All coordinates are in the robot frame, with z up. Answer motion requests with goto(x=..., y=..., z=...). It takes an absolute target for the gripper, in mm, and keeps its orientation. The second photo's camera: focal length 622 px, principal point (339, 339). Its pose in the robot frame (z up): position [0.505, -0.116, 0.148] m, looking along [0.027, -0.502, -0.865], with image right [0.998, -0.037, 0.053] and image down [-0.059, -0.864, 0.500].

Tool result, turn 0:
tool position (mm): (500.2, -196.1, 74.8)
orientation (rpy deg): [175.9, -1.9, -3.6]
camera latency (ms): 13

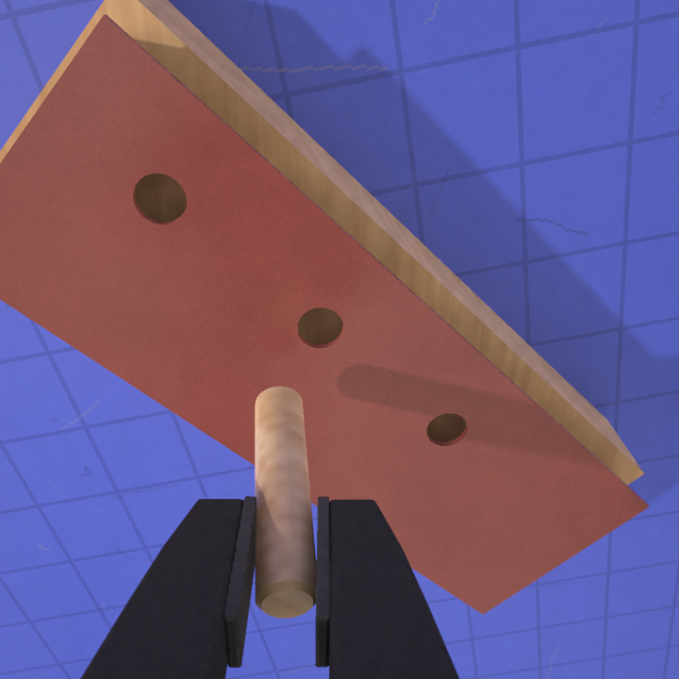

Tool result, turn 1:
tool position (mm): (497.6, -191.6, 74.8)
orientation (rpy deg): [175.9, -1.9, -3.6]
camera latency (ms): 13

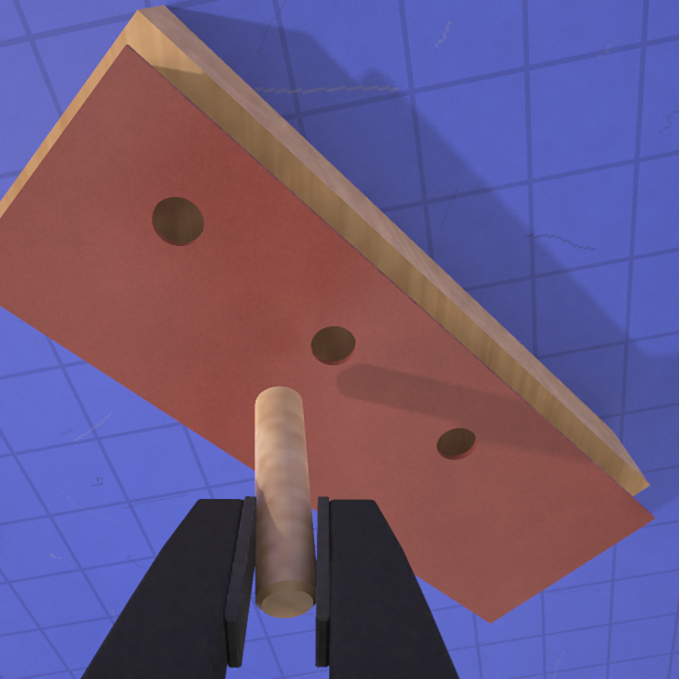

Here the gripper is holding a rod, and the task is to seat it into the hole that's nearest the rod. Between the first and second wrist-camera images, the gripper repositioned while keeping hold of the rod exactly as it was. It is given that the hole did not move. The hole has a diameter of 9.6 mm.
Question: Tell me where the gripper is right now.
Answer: (497.6, -191.6, 74.8)
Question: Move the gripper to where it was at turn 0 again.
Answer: goto(x=500.2, y=-196.1, z=74.8)
